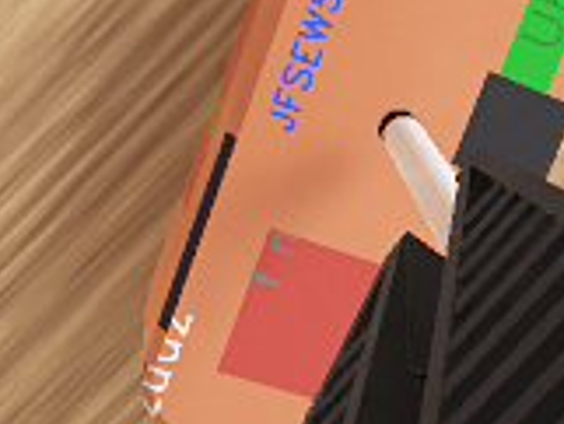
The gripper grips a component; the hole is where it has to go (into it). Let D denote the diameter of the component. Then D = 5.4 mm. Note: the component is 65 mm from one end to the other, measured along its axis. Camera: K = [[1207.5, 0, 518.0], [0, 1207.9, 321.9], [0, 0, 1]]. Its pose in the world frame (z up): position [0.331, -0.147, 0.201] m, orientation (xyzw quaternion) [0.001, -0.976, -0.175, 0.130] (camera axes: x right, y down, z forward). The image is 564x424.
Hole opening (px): [399, 130]
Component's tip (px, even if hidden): [402, 135]
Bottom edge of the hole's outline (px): [399, 150]
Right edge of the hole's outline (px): [419, 128]
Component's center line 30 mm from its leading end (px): [441, 198]
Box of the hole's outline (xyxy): [378, 109, 419, 150]
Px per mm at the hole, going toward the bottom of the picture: 7.1
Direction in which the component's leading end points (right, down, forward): [-0.23, -0.37, 0.90]

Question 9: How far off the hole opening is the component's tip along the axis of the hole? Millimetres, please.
Can't tell exactly when looking along the axis: roughly 5 to 23 mm. A side view would settle it.
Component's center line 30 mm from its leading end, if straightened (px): [448, 190]
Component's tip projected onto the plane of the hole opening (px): [393, 125]

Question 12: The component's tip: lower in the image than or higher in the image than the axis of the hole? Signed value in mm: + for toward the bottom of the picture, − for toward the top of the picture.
-1

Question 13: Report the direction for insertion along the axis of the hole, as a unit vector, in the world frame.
[0.00, 0.00, -1.00]

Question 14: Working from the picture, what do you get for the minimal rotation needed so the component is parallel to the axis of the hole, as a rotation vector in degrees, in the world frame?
[2, -1, 0]

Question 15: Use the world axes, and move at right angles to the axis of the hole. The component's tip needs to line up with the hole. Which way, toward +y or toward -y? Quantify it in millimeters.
+y, 1 mm

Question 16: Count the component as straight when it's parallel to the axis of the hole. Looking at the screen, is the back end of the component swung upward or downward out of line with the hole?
downward

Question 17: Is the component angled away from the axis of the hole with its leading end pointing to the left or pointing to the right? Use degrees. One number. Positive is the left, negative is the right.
-1

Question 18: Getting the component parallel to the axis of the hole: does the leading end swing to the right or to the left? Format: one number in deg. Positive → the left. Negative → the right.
1
